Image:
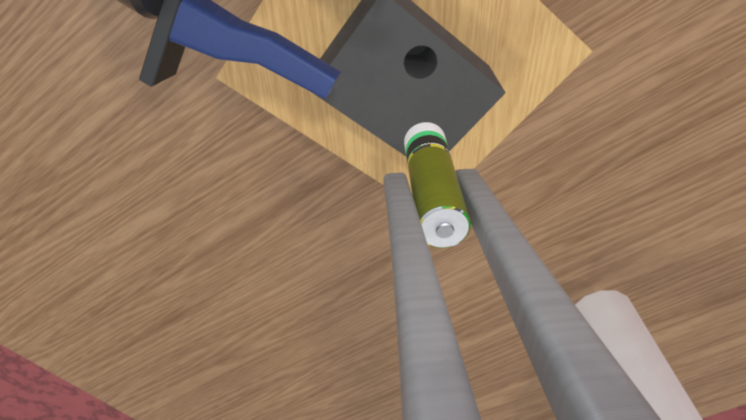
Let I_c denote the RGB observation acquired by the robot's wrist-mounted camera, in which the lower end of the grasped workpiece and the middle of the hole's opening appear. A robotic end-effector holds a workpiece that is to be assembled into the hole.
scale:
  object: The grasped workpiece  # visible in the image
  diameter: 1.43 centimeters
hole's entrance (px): (420, 62)
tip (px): (424, 140)
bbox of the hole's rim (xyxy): [403, 45, 437, 78]
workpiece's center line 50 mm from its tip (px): (444, 228)
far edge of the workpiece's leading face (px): (429, 157)
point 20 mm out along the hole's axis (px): (425, 78)
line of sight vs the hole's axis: 20°
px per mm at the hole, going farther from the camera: 2.1
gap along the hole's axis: 7.5 cm
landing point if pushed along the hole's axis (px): (407, 65)
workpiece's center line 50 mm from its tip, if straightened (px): (444, 228)
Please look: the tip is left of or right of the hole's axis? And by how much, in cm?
left, 0.6 cm
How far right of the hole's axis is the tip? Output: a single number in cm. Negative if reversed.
-0.6
